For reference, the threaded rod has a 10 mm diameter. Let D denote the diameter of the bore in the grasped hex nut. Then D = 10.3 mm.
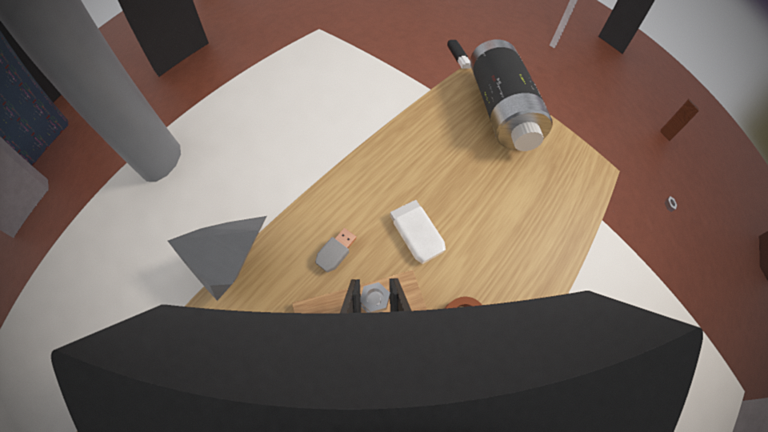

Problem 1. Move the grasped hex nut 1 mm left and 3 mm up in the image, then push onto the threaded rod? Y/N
No. Tilt the grasped hex nut's upper end 5 degrees right, pivoting on its leading end. Then make that move, and guide it straight on.
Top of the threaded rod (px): [373, 298]
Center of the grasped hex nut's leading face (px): [375, 299]
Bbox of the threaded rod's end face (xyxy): [365, 291, 380, 305]
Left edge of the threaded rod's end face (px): [365, 298]
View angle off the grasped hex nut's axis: 12 degrees
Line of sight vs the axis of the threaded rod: 10 degrees
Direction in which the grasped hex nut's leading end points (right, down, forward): [0.04, 0.46, 0.89]

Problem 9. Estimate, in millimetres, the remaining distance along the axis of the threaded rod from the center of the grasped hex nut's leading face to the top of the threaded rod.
Unclear from nearly end-on: about 0 to 18 mm. A side view would settle it.
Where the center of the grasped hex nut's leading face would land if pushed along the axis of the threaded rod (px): [375, 302]
